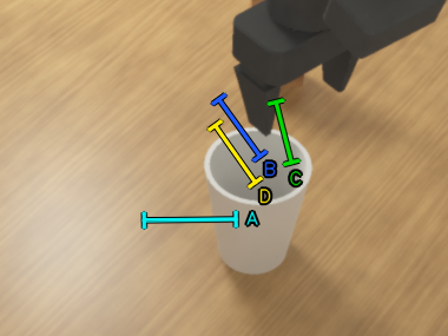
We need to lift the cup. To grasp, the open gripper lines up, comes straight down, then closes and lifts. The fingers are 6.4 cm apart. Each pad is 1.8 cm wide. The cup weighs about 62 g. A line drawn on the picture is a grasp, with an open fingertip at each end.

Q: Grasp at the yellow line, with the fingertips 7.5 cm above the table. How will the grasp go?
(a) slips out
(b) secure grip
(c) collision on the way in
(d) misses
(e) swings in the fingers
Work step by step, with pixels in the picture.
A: Open fingertips: (215, 125) and (255, 182)
Way in: clear.
The fingers overlap it by 1.5 cm from their tips.
Width at the pads: 0.6 cm
Once gripped, the pads press on it about 5° from head-on.
Weight: about 62 g
Center of mass: (255, 210), 3.5 cm horizontally from the middle of where it's gripped
The pads can hold that.
Answer: b
